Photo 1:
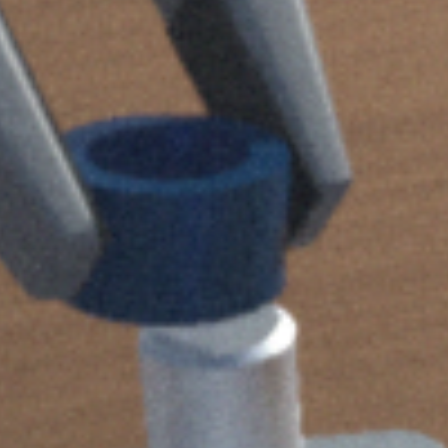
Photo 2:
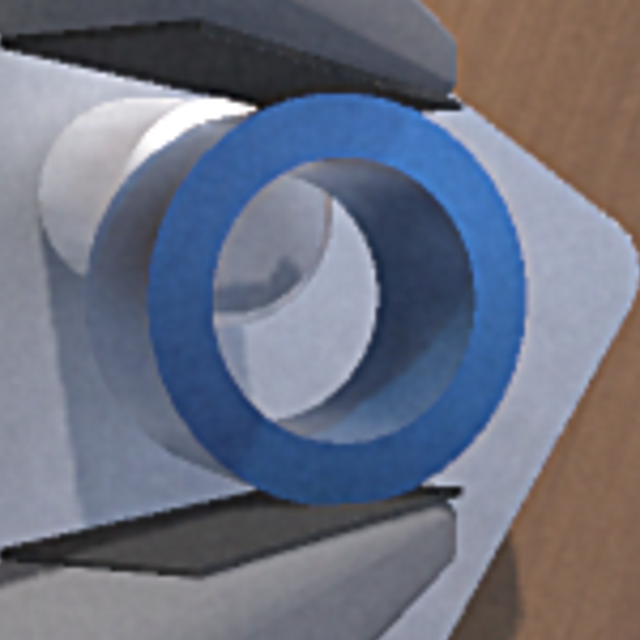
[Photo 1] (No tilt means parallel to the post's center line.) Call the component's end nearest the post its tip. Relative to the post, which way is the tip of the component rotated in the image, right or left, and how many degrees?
Left, 5 degrees

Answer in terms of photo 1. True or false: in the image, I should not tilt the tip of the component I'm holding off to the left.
True

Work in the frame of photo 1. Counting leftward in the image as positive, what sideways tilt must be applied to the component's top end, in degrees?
5°

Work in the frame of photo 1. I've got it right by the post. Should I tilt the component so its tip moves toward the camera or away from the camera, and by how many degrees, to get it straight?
Tip away from the camera, 4°

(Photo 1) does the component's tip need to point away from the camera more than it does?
yes

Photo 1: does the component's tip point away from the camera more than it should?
no

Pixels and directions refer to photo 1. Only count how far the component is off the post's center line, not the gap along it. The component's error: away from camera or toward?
Toward the camera.

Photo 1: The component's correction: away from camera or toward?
Away from the camera.

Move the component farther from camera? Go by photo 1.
Yes

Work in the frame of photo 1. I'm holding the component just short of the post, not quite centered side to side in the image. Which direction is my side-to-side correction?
Rightward.

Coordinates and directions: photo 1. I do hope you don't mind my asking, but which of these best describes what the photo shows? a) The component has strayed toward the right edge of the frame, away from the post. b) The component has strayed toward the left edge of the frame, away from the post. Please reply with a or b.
b

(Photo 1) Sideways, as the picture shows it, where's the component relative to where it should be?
Too far left
